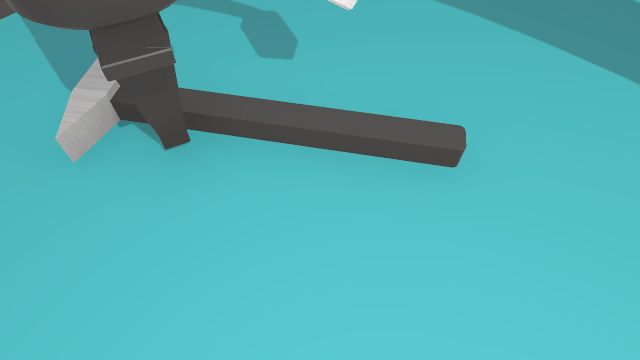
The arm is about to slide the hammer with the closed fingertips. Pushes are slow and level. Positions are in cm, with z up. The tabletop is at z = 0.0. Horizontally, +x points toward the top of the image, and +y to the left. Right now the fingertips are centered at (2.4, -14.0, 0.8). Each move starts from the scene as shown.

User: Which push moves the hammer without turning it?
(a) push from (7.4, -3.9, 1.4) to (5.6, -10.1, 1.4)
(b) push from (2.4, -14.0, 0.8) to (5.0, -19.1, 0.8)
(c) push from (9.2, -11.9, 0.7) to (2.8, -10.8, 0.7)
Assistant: (a)

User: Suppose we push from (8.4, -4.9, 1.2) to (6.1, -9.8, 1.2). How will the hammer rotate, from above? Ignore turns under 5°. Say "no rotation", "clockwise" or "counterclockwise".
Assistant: no rotation
